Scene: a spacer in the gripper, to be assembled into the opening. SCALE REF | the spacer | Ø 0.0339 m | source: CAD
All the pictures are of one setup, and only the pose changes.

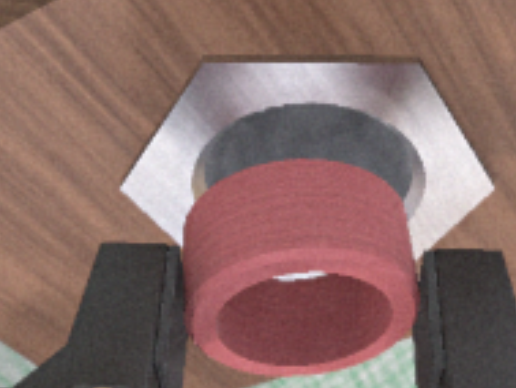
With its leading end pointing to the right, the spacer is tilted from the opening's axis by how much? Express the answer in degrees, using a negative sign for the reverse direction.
-4

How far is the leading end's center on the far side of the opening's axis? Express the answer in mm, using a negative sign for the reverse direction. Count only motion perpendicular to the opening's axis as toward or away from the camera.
-5

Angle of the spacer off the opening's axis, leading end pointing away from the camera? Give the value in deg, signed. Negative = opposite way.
-3
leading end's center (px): (295,232)
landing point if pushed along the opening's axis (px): (295,169)

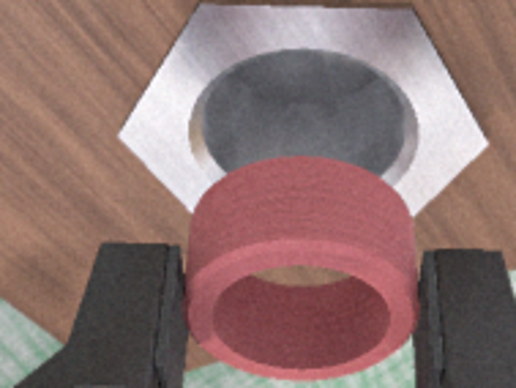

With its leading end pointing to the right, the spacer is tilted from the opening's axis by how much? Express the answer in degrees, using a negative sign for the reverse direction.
0

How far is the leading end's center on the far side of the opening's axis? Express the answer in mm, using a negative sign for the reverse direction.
0

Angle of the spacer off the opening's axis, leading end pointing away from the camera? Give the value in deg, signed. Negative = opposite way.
0
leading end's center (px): (302,235)
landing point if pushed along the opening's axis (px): (304,139)
